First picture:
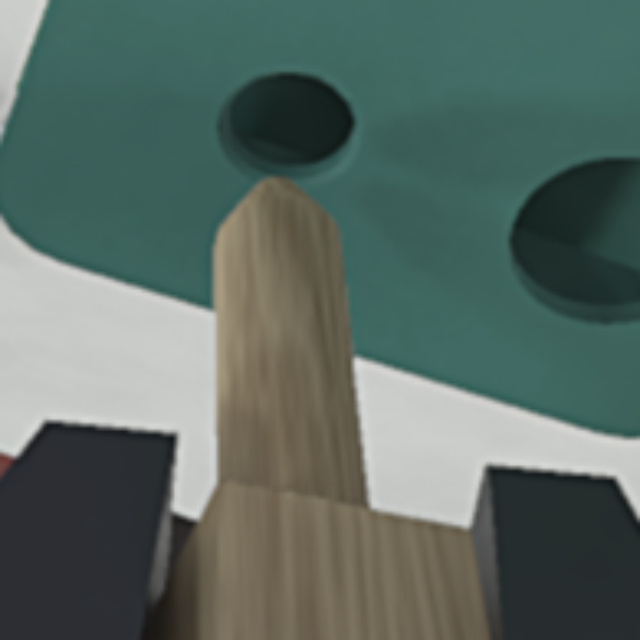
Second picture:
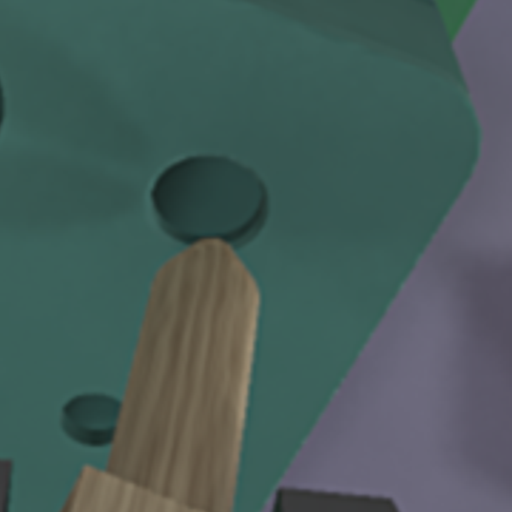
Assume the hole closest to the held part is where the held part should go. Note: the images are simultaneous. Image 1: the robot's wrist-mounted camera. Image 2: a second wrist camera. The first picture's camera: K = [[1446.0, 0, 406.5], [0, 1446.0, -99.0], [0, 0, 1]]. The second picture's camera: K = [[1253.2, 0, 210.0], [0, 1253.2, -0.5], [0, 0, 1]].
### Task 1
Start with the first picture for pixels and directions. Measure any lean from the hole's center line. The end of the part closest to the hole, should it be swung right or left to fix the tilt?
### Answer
It should be swung right.
